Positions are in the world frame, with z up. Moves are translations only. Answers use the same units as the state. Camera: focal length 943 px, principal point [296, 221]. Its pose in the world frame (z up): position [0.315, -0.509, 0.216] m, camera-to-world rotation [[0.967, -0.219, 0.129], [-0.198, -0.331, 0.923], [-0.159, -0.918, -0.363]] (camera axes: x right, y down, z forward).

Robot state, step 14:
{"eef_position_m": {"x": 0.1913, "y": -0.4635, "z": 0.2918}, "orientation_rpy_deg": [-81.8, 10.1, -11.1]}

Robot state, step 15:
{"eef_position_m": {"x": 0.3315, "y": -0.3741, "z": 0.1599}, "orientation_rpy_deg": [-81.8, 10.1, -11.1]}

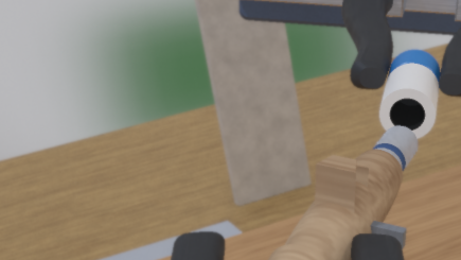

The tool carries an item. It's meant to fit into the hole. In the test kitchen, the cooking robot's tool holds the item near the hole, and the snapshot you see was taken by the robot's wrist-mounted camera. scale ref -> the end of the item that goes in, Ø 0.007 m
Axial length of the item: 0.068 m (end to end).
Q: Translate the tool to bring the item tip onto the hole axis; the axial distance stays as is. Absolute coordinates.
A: {"x": 0.3313, "y": -0.3738, "z": 0.1583}

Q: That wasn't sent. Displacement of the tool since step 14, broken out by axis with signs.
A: {"x": 0.1402, "y": 0.0894, "z": -0.1319}

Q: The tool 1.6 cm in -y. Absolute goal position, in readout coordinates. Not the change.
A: {"x": 0.3315, "y": -0.3901, "z": 0.1599}
